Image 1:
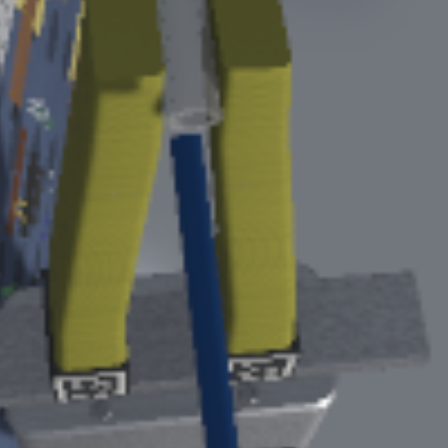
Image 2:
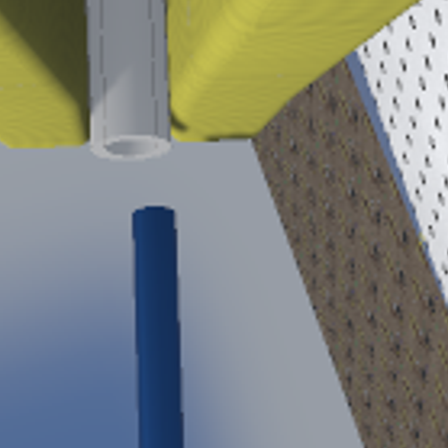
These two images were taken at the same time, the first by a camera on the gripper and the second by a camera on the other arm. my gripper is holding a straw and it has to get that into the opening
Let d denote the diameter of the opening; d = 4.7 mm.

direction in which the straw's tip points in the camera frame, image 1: [-0.12, -0.99, 0.00]
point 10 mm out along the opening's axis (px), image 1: x=202, y=191
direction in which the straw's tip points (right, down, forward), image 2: [-0.03, -0.97, 0.24]
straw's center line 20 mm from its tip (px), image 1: x=204, y=296
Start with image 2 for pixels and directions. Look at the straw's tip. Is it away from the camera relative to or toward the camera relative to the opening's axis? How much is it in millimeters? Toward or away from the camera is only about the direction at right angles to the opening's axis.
5.4 mm away
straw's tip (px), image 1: x=185, y=138
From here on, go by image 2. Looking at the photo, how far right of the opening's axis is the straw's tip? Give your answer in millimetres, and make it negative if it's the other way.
1.8
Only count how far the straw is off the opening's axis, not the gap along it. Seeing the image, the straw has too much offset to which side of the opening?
The right
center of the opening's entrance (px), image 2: x=131, y=147
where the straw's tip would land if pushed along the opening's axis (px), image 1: x=181, y=104
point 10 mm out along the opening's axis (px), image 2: x=135, y=257
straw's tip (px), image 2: x=154, y=214
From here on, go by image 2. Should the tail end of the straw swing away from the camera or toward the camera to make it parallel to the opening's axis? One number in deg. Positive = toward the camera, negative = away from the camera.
-5
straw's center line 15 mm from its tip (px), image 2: x=159, y=371
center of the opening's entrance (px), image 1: x=193, y=120
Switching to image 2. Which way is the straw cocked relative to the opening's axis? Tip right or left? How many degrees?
0°
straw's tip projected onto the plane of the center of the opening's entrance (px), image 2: x=152, y=164
